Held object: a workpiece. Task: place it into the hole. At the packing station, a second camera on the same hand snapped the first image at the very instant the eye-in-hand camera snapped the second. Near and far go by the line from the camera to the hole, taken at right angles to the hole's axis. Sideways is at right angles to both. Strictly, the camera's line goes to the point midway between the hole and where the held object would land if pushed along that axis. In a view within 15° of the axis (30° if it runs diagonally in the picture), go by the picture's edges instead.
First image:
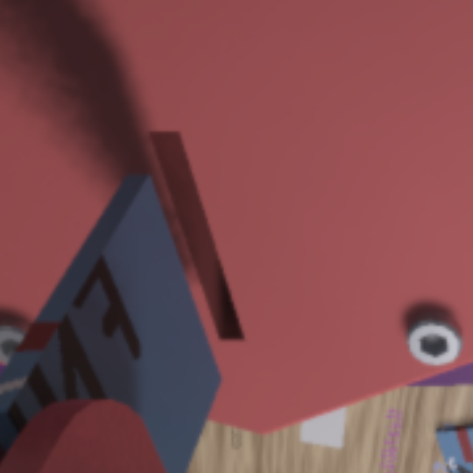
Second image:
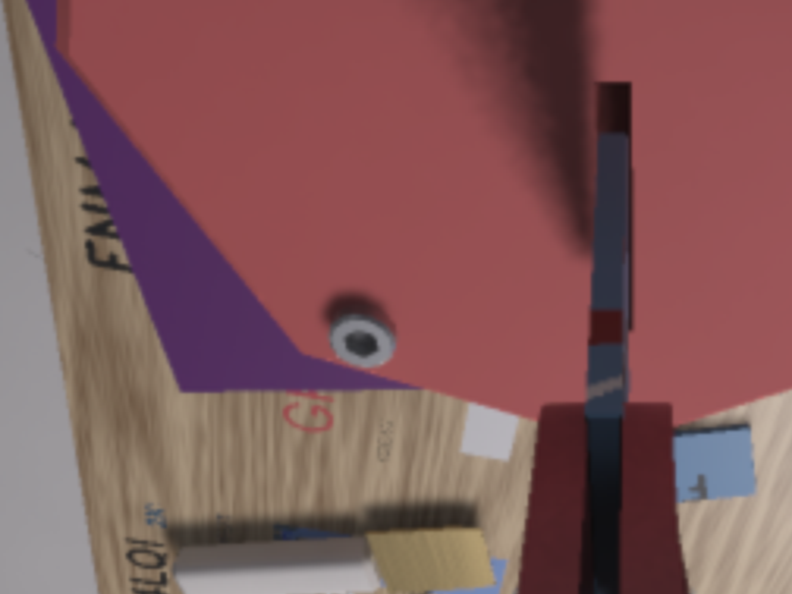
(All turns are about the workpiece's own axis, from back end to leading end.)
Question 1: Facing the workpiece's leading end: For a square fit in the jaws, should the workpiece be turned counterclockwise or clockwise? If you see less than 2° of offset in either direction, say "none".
none
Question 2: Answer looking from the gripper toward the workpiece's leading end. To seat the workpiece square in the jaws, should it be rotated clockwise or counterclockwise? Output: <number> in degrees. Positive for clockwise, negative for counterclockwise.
0
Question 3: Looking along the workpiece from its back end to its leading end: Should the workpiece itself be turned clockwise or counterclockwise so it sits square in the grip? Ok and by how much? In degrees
0°
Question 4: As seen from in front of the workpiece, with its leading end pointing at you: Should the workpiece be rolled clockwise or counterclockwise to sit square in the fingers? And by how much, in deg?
0°
